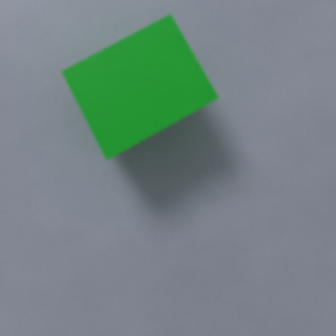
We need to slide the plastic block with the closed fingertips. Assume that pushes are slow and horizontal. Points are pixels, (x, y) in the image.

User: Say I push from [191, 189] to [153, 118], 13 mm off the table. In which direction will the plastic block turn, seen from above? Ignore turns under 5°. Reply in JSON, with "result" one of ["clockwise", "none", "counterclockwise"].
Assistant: {"result": "none"}
